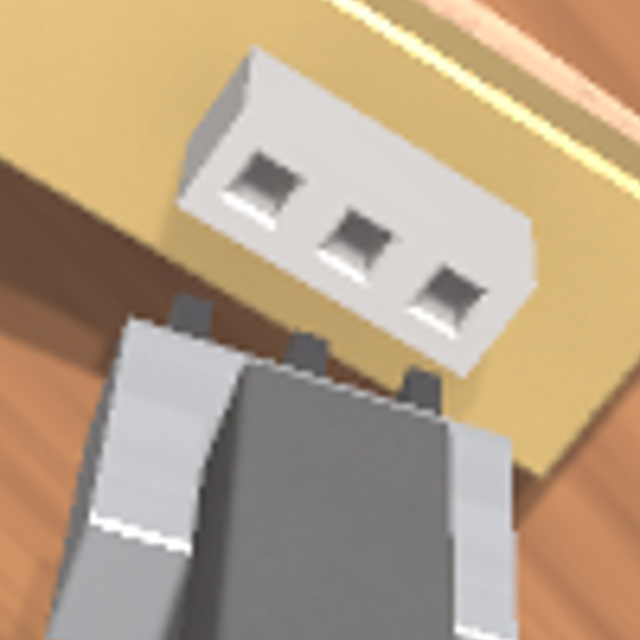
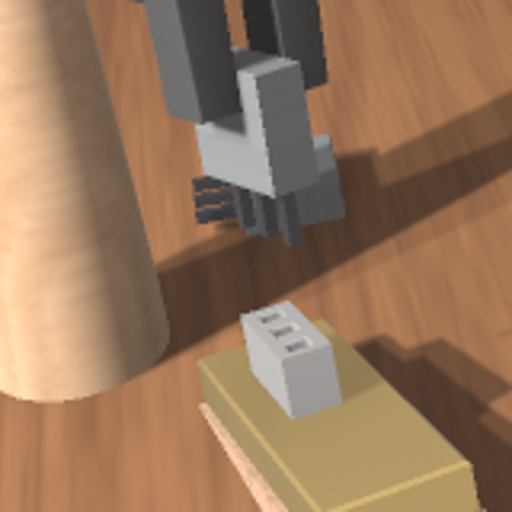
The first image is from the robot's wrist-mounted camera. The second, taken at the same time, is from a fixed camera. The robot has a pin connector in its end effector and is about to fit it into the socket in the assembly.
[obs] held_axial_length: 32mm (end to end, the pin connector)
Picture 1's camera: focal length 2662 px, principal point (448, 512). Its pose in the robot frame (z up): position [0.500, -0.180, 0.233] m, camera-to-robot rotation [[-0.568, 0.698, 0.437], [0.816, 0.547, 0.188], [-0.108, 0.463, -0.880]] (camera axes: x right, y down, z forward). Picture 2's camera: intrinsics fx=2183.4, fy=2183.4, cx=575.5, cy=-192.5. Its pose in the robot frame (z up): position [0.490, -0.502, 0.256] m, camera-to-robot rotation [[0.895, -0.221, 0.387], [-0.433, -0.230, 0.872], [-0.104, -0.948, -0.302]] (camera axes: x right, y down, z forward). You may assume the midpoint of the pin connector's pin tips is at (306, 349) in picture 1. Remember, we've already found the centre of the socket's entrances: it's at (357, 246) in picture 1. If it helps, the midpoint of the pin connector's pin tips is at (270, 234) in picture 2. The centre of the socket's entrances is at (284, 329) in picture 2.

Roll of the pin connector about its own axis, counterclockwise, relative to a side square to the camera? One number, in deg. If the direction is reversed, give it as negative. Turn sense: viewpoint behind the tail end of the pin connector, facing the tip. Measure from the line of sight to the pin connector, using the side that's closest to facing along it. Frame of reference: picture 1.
-15
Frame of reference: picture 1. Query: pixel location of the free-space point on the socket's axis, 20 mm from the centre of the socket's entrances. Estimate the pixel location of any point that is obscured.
(351, 382)
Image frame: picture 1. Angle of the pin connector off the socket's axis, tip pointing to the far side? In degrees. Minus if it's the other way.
-2
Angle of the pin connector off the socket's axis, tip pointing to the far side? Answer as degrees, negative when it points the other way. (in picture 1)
-2
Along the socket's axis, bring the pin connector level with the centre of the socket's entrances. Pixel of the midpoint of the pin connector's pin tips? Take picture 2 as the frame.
(290, 335)
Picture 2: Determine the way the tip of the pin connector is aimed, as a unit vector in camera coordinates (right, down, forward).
[0.14, 0.98, 0.15]
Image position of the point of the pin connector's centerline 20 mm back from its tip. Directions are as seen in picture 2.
(251, 126)
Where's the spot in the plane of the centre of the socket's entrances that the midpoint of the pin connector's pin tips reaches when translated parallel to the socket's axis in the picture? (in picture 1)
(316, 220)
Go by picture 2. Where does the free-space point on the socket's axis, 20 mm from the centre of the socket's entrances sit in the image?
(263, 224)
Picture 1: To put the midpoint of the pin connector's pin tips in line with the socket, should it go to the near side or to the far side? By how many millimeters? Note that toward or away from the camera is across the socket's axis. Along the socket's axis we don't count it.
Far side, 1.9 mm
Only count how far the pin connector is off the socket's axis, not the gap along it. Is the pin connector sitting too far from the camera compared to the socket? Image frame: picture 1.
No
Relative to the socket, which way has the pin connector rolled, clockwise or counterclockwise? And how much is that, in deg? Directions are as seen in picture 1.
Counterclockwise, 14 degrees
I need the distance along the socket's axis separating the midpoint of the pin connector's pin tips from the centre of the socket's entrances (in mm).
19.2 mm
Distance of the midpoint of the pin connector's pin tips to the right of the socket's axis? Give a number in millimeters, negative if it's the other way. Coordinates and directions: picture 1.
-3.1
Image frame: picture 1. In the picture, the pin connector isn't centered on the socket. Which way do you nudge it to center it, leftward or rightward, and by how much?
Rightward, 3.1 mm
